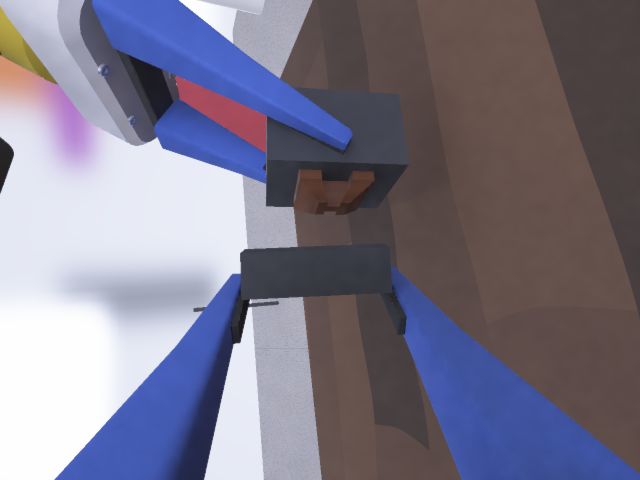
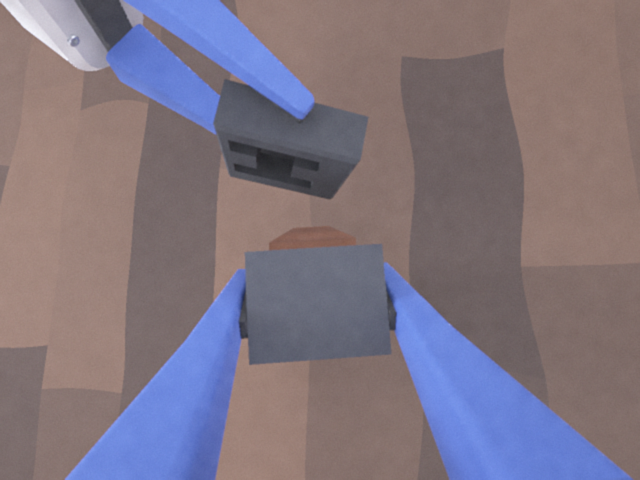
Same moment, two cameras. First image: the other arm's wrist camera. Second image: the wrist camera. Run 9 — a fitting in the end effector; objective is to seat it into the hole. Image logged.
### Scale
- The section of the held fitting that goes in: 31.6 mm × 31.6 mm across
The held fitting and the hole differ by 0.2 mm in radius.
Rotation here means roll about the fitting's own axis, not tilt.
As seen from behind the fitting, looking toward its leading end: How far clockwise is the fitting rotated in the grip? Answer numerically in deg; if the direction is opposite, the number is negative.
-1
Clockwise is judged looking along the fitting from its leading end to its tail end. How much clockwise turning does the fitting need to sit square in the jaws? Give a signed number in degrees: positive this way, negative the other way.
-1
